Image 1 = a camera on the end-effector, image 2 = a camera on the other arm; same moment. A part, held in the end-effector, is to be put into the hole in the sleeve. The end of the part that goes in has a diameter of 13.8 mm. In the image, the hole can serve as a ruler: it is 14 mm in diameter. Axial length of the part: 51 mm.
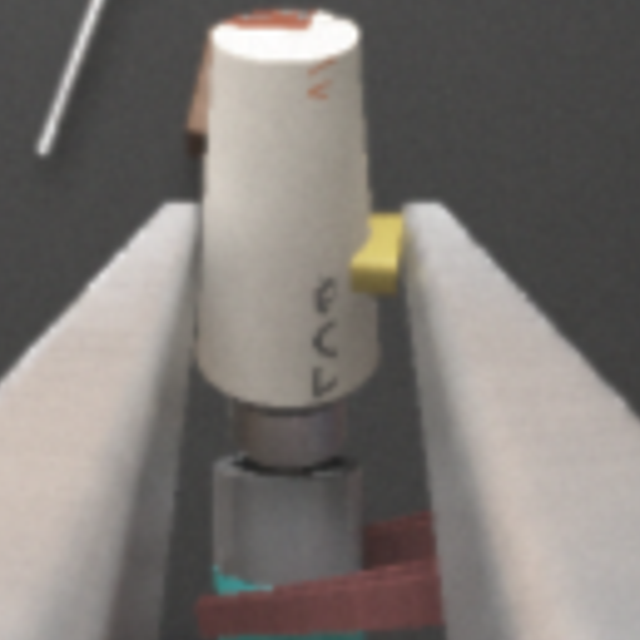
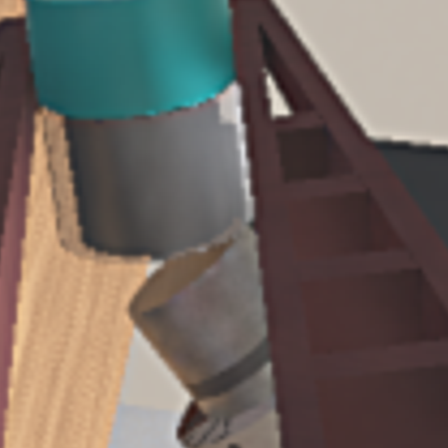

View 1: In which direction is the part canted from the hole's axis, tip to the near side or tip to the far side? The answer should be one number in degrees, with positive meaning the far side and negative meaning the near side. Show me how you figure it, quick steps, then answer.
If it were straight, the part would be seen about 81° from end-on
It's seen about 50° from end-on
Its rear end leans 81 - 50 = 31° to the near side, so its tip points to the far side
So: 31
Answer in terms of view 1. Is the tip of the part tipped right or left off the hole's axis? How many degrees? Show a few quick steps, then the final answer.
Tip at (288, 433)
50 mm back along its center line: (285, 47)
If it were straight, that would be at (282, 27)
The difference has a component of 2.8 px right
At about 8.91 px/mm, that's 2.8 / 8.91 = 0.3 mm
Its rear end leans asin(0.3 / 50) = 0° that way
So: 0°
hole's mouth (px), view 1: (288, 463)
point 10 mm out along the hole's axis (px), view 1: (287, 384)
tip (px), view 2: (184, 266)
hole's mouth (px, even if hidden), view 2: (156, 226)
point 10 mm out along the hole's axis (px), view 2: (169, 325)
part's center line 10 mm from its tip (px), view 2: (250, 348)
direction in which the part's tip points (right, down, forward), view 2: [-0.60, -0.79, -0.13]
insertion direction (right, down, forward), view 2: [-0.11, -0.96, -0.24]
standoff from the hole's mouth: 4.1 mm
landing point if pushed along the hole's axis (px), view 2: (179, 224)
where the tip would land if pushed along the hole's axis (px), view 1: (289, 466)
